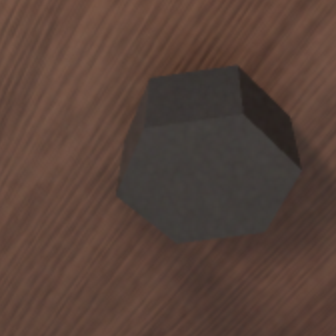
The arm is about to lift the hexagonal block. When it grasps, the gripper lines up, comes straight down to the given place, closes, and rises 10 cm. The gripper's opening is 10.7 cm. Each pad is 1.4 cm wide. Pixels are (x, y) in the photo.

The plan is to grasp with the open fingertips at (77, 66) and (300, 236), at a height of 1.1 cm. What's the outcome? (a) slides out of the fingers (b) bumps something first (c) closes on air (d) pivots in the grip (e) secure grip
e
